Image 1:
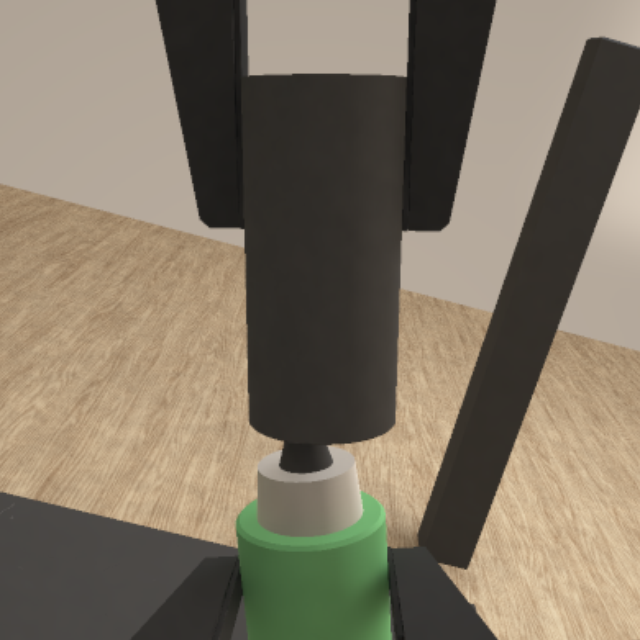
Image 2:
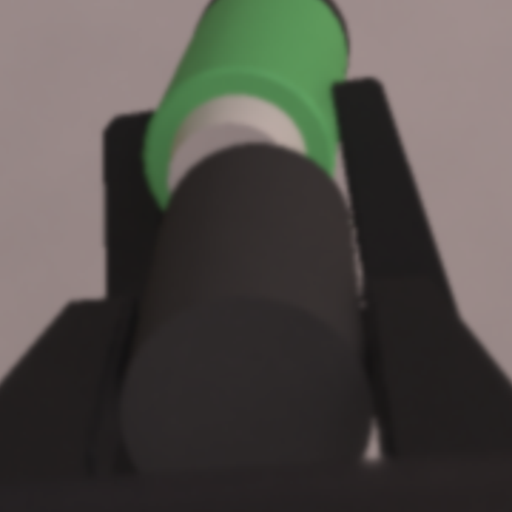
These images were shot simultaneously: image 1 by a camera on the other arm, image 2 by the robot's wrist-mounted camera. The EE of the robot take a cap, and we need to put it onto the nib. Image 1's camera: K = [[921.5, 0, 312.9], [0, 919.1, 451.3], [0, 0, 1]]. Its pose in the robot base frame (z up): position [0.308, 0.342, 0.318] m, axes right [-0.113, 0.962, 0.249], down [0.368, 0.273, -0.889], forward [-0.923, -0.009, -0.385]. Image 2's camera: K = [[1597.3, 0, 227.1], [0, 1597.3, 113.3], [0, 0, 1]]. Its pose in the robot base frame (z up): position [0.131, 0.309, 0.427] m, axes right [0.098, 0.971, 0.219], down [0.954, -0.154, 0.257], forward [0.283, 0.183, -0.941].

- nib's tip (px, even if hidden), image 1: [303, 428]
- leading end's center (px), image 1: [322, 421]
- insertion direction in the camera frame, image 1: [0.07, 0.93, 0.36]
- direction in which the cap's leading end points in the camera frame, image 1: [0.00, 0.94, 0.34]
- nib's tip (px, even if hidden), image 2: [226, 200]
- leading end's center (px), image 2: [257, 232]
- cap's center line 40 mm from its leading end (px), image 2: [247, 395]
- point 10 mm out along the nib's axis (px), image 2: [216, 234]
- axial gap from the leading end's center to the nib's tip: 2 mm
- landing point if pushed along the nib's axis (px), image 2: [258, 225]
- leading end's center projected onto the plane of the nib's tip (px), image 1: [323, 435]

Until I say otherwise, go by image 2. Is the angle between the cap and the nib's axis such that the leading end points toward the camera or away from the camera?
away

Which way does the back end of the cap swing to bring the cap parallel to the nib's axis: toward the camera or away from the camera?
away

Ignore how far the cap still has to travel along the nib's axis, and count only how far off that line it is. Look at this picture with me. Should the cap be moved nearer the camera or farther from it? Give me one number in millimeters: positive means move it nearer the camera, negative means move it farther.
+2 mm

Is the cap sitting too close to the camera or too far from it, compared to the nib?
Too far

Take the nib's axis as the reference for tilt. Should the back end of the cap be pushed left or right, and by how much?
Left, 3°

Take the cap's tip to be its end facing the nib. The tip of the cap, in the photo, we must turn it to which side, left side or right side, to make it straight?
right
